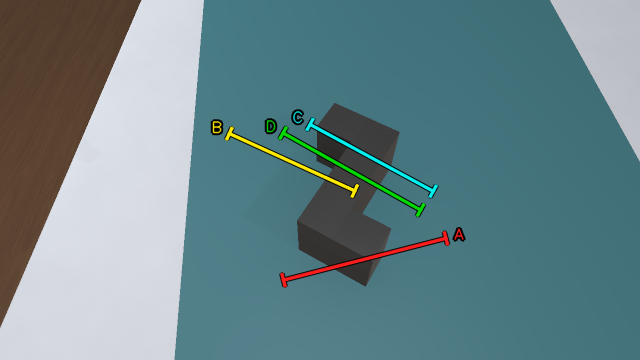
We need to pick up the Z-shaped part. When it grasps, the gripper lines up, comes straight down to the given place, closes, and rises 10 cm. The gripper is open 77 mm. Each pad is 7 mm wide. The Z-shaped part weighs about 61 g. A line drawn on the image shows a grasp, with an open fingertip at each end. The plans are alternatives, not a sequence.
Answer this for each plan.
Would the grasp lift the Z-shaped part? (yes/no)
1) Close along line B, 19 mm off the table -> no
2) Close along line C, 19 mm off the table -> yes
